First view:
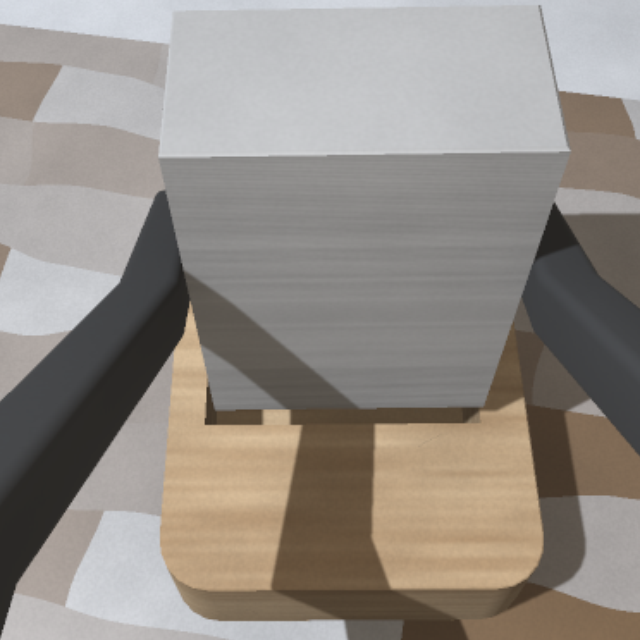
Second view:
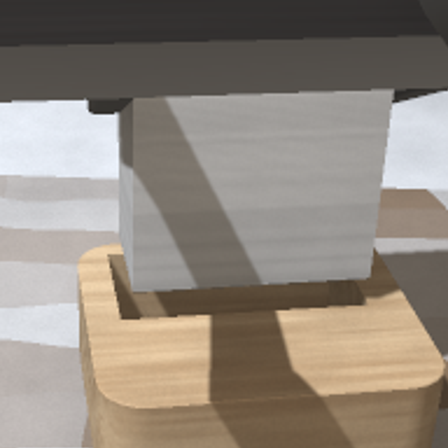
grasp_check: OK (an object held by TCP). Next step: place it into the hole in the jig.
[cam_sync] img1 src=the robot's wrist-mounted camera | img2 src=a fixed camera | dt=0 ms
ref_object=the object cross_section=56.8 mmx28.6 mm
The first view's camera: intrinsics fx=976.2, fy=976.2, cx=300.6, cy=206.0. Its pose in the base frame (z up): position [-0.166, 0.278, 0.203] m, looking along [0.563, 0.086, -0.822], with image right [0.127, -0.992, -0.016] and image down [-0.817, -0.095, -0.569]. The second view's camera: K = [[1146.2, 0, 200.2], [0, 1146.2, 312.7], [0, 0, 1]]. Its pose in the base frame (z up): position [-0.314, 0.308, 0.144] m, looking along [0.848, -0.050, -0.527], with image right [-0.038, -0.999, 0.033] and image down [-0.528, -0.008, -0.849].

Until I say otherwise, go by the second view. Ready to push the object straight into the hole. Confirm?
Not yet. Move the object 1.4 mm left. Then slide it straight in.
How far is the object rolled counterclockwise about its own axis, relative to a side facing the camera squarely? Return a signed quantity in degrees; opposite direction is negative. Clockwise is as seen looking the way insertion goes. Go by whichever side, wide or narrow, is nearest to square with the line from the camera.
13.2
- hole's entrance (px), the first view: (340, 357)
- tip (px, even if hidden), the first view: (346, 348)
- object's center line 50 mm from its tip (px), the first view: (352, 222)
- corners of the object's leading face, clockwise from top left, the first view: (222, 295), (466, 292), (480, 405), (217, 408)
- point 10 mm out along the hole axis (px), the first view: (341, 337)
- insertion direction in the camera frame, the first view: [0.02, 0.57, 0.82]
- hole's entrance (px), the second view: (234, 278)
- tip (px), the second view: (241, 257)
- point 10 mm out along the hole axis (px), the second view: (236, 243)
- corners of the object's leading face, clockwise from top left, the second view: (121, 237), (335, 225), (366, 278), (134, 292)
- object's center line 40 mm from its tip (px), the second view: (250, 102)
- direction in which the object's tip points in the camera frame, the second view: [-0.03, 0.85, 0.53]
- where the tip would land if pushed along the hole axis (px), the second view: (239, 280)
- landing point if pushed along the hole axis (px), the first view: (346, 361)
